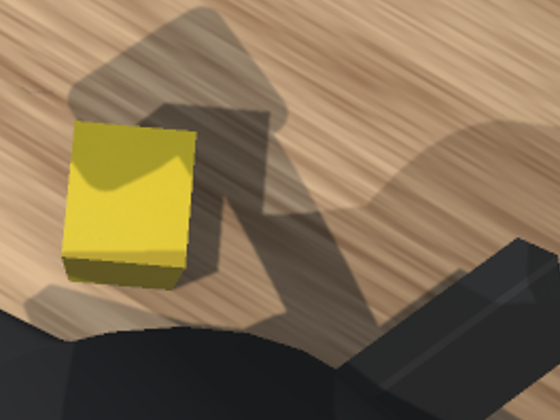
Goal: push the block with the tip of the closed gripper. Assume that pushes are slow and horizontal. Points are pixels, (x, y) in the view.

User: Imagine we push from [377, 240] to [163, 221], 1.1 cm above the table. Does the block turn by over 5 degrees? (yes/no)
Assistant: no

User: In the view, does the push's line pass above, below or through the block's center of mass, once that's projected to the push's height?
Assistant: Through it

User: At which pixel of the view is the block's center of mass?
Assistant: [127, 212]

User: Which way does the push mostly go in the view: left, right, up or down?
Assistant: left
